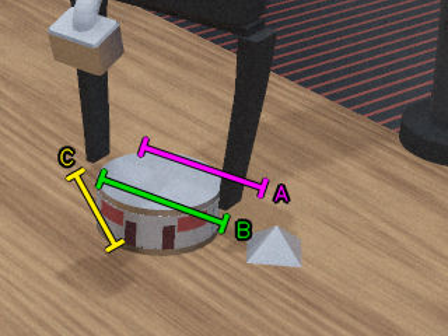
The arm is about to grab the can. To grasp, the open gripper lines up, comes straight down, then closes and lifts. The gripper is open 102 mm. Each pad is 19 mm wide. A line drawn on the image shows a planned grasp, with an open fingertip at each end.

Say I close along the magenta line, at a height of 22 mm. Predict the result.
The fingers miss it, and close on air.
